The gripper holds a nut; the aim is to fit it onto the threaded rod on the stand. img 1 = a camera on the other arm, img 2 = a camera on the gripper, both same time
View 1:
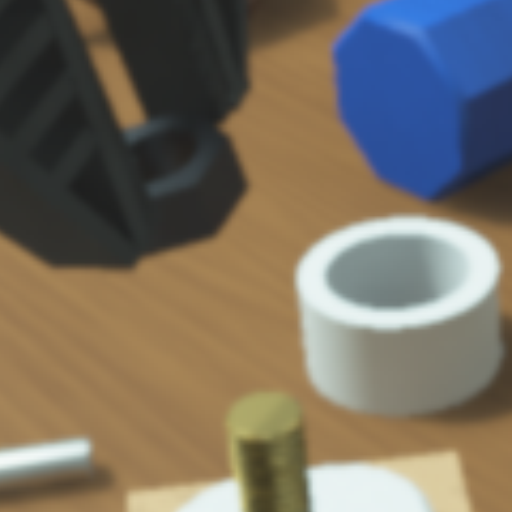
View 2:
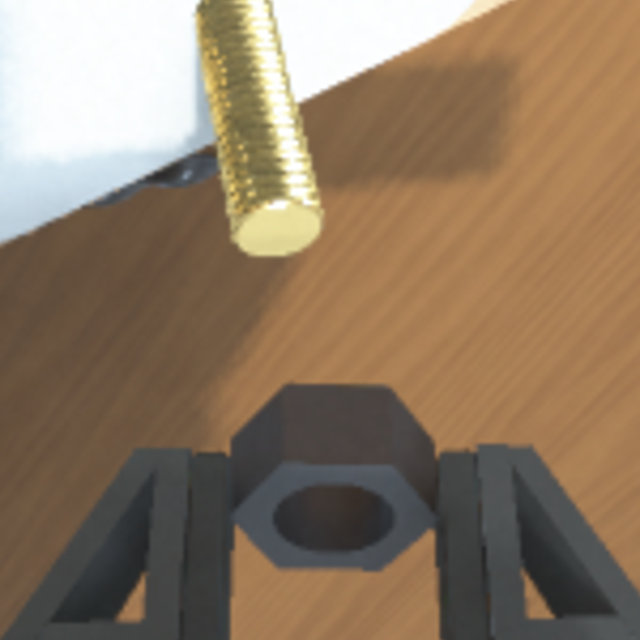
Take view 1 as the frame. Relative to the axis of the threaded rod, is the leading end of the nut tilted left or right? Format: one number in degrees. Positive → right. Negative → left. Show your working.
Leading end at [178, 211]
10 mm back along its center line: [132, 100]
If it were straight, that would be at [159, 87]
The difference has a component of 28.6 px left
At about 14.58 px/mm, that's 28.6 / 14.58 = 2.0 mm
Its rear end leans asin(2.0 / 10) = 12° that way, so its leading end points right
=> 12

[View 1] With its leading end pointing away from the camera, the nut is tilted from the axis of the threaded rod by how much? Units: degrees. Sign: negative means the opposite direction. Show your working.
If it were straight, the nut would be seen about 61° from end-on
It's seen about 56° from end-on
Its rear end leans 61 - 56 = 5° towards the camera, so its leading end points away from the camera
=> 5

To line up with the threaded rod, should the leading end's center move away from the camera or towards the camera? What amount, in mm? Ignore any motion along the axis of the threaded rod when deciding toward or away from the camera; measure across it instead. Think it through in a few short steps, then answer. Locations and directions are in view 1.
View 1: leading end at [178, 211], threaded rod at [264, 413]
View 2: leading end at [333, 435], threaded rod at [278, 231]
Let g be the gap along the axis, d the offset away from view 1's camera, and s the offset to the right in view 1
s ≈ -4.2 mm
In view 1 it looks 15.2 mm out along the axis: 0.81 g + 0.59 d + 0.01 s = 15.2
In view 2 it looks 0.6 mm across the axis (right is positive): 0.91 d + 0.41 s = 0.6
Solving: g = 17.0 mm, d = 2.6 mm
=> towards, 2.6 mm
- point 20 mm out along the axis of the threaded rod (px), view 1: [234, 184]
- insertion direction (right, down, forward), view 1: [0.06, 0.87, 0.49]
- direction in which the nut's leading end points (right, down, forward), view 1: [0.24, 0.77, 0.59]
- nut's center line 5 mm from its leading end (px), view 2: [333, 517]
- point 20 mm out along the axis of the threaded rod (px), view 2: [340, 528]
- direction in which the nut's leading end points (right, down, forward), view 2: [-0.01, -0.61, 0.79]
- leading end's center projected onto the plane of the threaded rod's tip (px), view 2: [279, 184]
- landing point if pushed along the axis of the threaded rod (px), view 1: [206, 401]

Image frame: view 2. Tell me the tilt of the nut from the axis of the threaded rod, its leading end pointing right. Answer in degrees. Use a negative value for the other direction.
10

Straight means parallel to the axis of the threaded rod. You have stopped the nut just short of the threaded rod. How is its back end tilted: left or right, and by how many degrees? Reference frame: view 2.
Left, 10°
